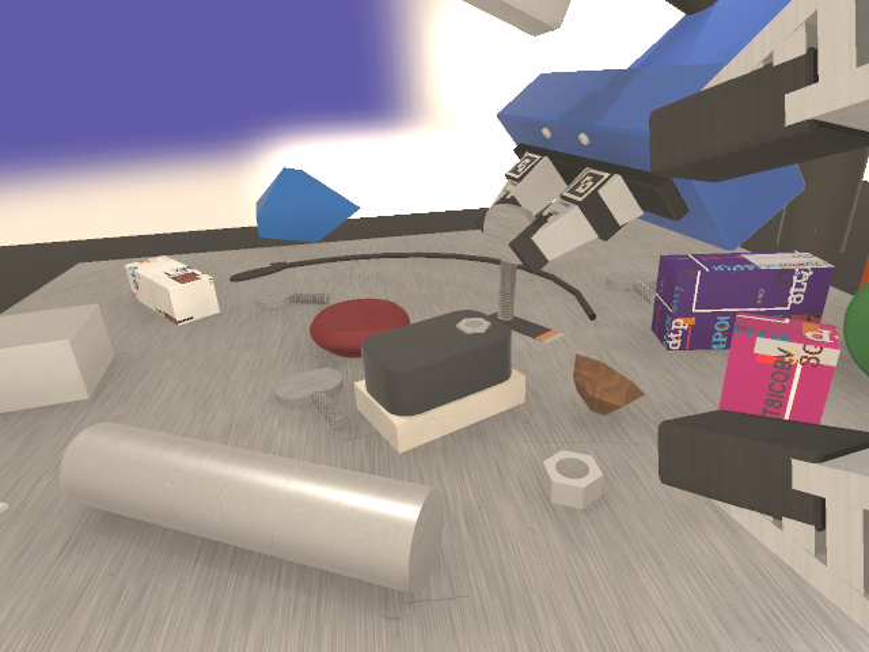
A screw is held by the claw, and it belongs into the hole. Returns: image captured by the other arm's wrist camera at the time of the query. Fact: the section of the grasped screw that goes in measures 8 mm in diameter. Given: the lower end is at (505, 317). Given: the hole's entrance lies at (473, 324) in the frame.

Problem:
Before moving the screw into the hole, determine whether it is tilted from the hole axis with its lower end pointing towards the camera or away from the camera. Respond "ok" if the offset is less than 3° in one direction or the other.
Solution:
ok
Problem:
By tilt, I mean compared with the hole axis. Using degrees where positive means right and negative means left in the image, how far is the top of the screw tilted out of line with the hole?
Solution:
3°
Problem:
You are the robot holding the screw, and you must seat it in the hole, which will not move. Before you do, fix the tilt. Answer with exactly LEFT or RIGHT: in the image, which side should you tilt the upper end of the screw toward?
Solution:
LEFT
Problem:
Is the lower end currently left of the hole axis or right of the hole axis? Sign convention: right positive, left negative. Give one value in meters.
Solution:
0.0150
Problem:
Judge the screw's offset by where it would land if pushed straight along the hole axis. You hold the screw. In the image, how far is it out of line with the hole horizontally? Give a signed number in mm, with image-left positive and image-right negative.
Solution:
-15.0 mm
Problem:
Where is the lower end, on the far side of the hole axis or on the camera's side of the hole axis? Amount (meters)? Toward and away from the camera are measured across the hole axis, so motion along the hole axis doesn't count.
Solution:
Far side, 0.0066 m
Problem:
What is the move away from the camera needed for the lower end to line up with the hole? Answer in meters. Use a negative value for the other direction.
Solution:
-0.0066
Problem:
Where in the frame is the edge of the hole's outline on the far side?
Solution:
(473, 320)
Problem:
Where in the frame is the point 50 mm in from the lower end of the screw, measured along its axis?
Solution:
(512, 213)
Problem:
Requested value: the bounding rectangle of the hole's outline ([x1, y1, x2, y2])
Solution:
[464, 320, 482, 327]
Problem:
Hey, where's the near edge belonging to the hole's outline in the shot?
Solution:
(473, 327)
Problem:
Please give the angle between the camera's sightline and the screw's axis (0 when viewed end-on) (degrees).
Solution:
68°
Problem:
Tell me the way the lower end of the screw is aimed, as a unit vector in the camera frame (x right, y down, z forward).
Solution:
[-0.01, 0.92, 0.39]
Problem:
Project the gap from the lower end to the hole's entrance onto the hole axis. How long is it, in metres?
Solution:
0.0004 m
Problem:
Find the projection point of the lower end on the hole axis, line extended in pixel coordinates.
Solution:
(473, 323)
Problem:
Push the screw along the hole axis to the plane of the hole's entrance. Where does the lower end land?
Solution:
(505, 318)
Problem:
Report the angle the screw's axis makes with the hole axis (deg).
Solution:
4°
